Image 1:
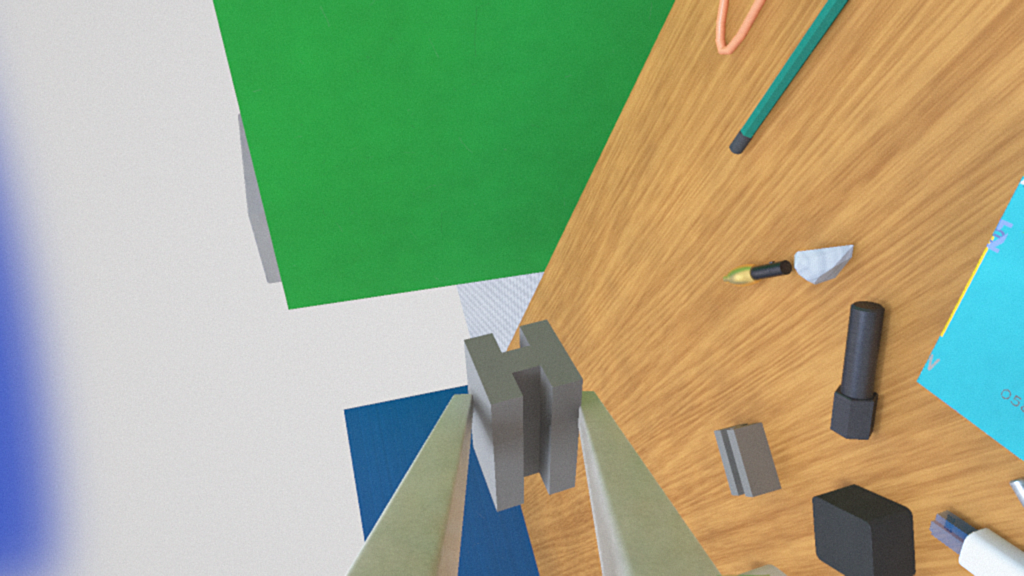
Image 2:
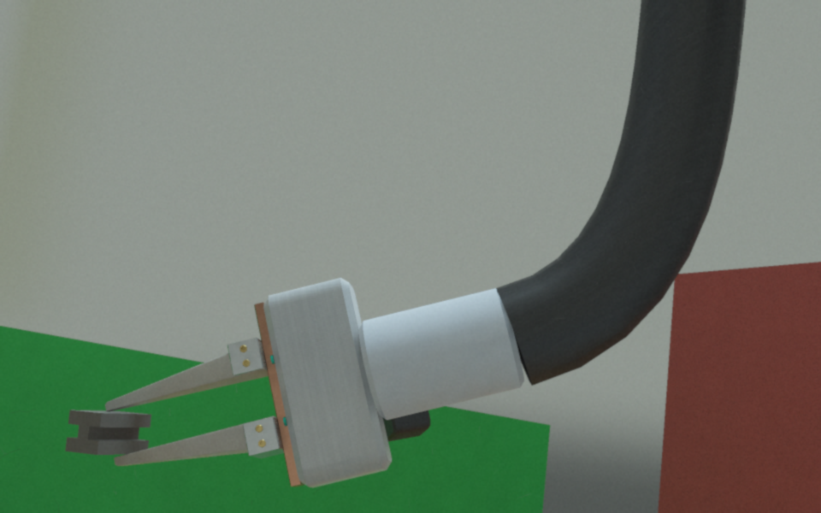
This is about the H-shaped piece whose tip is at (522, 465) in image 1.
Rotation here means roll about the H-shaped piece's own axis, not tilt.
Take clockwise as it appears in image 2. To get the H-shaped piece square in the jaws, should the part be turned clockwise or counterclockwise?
counterclockwise
